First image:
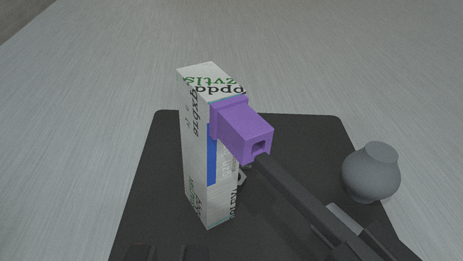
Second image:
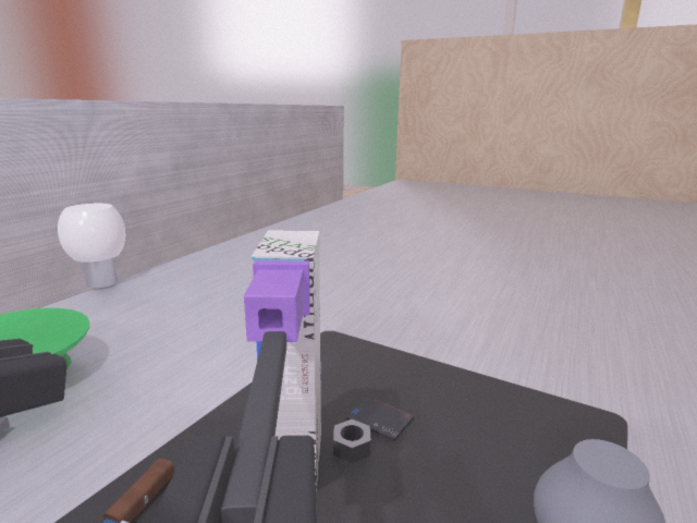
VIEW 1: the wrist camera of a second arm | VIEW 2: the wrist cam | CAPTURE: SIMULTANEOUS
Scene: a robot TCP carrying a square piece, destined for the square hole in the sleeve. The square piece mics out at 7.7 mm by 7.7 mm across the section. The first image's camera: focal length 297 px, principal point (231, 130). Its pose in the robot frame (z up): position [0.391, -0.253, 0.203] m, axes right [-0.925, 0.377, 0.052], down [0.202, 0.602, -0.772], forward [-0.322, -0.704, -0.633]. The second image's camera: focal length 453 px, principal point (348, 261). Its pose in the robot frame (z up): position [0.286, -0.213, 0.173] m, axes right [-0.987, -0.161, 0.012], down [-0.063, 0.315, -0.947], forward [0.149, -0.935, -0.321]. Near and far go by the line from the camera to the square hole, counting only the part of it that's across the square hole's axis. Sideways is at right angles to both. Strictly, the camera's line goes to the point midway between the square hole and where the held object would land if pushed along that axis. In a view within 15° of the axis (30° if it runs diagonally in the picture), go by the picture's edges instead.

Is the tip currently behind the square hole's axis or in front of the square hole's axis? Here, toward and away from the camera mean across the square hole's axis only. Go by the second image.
Behind
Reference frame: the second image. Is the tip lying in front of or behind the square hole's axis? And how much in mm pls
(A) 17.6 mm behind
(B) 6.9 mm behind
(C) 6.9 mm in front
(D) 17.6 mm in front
B
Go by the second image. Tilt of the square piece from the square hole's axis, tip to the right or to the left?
Left
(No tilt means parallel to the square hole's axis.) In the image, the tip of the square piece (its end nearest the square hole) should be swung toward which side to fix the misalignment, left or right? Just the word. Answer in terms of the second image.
right
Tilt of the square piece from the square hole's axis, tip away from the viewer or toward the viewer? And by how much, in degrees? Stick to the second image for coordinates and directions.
1° away
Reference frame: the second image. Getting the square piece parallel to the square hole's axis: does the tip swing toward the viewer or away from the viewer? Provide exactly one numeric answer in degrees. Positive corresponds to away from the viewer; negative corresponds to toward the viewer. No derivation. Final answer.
-1
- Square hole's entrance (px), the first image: (258, 148)
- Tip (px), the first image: (259, 159)
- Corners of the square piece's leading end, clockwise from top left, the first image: (254, 156), (266, 150), (264, 161), (252, 167)
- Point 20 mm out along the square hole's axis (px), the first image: (284, 174)
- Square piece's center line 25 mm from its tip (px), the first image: (294, 192)
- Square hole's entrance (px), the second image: (270, 319)
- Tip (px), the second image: (275, 341)
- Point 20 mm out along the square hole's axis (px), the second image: (259, 349)
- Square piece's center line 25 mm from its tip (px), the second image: (267, 383)
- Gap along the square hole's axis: 0.5 mm
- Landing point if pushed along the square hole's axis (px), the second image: (275, 340)
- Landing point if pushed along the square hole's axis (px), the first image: (258, 158)
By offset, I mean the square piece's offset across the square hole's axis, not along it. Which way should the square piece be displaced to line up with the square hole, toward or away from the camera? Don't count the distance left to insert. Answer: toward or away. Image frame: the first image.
toward
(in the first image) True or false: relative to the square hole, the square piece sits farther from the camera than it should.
True
